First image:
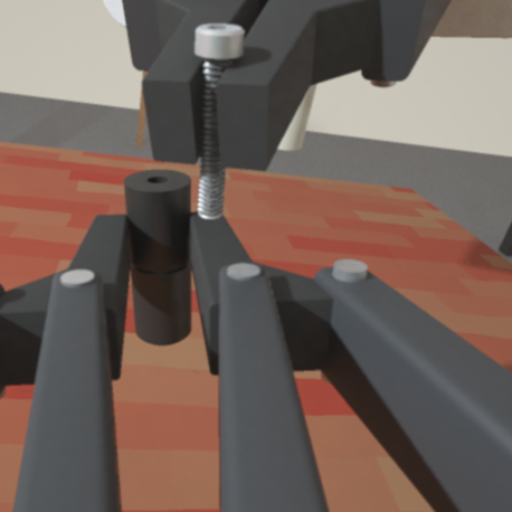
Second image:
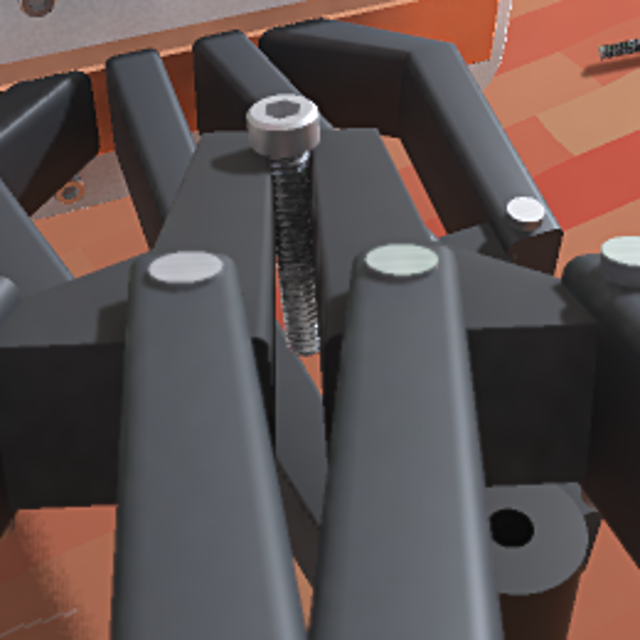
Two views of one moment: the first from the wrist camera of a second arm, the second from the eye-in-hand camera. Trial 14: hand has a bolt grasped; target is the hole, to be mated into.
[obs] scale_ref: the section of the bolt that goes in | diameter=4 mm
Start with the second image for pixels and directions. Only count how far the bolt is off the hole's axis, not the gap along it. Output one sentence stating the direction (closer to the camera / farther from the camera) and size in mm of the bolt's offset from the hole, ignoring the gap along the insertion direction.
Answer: The bolt is 18.5 mm farther from the camera.
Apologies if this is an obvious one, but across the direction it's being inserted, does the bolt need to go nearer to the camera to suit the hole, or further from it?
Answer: nearer
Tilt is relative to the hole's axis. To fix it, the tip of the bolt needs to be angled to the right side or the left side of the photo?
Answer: It needs to be angled to the left side.
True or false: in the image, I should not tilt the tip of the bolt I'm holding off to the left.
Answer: False
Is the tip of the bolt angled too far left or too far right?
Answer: Too far right
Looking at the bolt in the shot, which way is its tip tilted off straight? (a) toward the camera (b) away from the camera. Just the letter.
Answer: a
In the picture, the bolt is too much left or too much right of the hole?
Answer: Too much left
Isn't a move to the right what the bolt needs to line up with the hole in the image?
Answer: Yes
